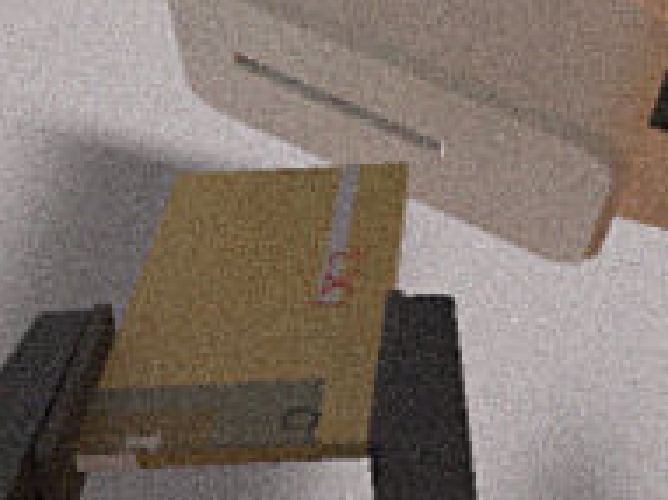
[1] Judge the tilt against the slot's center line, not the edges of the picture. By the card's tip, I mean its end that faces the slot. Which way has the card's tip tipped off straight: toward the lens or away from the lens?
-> Away from the lens, by 33°.

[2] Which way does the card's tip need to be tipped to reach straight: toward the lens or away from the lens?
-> Toward the lens, by 33°.

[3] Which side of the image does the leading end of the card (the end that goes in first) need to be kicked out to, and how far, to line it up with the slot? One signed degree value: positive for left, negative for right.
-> -10°

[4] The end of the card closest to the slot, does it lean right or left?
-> It leans left.

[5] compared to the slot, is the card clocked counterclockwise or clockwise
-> counterclockwise

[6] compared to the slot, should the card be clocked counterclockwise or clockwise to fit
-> clockwise

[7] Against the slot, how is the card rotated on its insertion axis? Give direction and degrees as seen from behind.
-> Anticlockwise 14°
